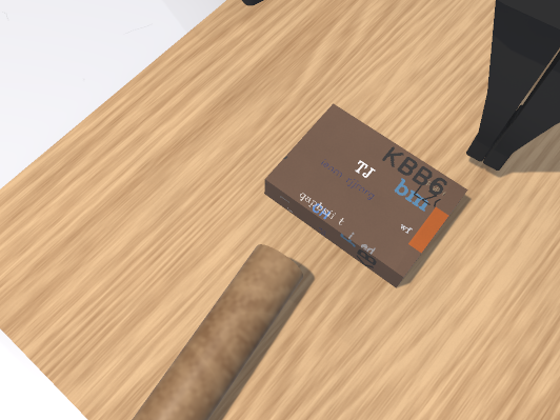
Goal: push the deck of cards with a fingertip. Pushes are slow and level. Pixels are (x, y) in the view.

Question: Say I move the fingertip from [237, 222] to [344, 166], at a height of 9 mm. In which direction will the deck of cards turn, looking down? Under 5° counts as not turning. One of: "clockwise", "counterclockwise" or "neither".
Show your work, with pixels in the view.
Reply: In the view, it goes mostly right.
The center of mass is at [363, 191].
The push's line passes above the center of mass.
Pushing right, above the center of mass, turns it clockwise.
Answer: clockwise
